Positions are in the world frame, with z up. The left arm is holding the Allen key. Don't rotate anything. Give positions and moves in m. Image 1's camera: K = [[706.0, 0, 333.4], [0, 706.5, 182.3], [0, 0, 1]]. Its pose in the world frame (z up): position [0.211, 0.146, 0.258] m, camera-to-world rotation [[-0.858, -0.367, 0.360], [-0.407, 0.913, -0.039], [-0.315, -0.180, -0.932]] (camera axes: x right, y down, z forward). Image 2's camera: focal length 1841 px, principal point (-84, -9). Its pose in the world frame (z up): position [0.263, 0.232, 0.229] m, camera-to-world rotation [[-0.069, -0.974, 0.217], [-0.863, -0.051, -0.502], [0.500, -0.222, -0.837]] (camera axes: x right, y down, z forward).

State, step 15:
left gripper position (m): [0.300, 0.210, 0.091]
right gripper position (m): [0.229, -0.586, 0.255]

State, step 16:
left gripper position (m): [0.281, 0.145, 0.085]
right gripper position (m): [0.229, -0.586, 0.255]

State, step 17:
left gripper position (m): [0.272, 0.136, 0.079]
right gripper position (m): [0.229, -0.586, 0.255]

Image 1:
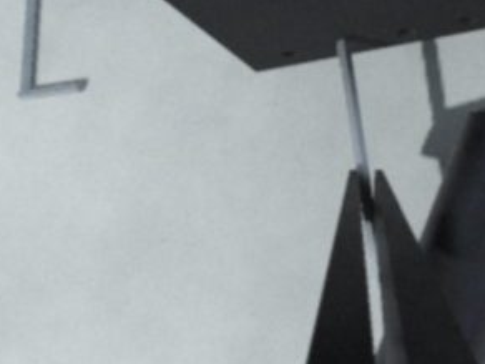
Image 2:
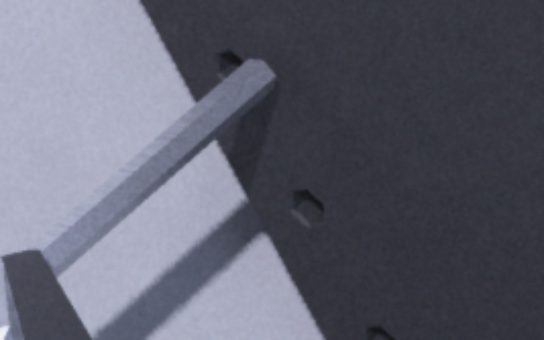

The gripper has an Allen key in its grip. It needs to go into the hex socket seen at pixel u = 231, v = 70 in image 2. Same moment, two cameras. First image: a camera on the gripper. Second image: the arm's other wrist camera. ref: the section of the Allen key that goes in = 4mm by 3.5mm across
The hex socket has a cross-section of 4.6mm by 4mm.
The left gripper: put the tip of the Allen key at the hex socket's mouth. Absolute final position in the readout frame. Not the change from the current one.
[0.273, 0.135, 0.073]
